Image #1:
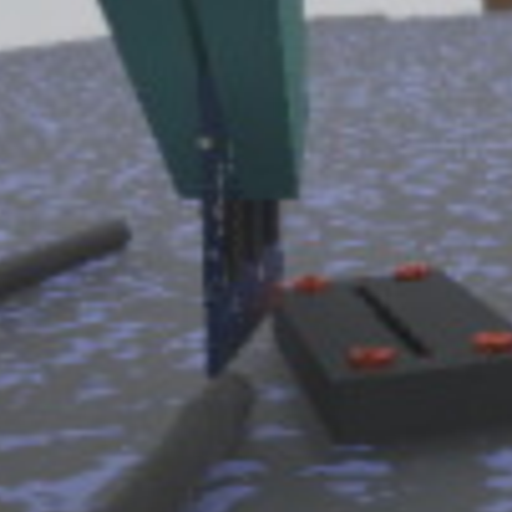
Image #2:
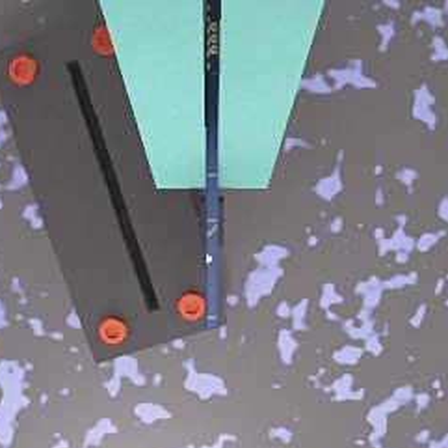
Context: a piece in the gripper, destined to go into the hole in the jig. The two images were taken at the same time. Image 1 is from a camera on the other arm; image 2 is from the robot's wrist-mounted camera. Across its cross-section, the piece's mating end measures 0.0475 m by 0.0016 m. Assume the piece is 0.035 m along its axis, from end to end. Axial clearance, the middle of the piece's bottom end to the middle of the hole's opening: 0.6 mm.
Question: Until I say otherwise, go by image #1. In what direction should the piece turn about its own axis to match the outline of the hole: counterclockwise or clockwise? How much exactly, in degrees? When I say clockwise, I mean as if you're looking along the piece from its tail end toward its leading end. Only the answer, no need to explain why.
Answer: 16 degrees counterclockwise
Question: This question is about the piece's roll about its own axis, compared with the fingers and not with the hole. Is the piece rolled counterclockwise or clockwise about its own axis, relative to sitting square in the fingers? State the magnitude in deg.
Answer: 0 degrees
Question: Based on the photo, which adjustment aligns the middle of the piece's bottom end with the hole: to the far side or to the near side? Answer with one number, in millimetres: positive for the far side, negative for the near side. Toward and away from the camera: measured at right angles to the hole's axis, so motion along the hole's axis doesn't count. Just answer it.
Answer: +5
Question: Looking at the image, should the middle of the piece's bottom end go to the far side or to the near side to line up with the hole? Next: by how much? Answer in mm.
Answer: 5 mm to the far side
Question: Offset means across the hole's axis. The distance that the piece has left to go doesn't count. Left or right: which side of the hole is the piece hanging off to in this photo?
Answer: left
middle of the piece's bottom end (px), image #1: [248, 334]
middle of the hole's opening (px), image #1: [387, 317]
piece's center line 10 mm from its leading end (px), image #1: [247, 257]
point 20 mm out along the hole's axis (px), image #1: [376, 168]
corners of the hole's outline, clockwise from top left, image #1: [350, 286], [364, 285], [432, 354], [416, 356]
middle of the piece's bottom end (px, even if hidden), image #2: [211, 140]
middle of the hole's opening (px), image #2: [113, 186]
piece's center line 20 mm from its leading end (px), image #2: [211, 143]
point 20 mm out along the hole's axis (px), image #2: [101, 196]
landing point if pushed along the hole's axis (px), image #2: [211, 140]
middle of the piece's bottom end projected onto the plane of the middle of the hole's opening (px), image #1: [249, 338]
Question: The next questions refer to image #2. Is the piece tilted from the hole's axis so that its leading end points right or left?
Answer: right
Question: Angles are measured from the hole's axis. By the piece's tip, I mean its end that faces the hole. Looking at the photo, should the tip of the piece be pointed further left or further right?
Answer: It should be pointed further left.
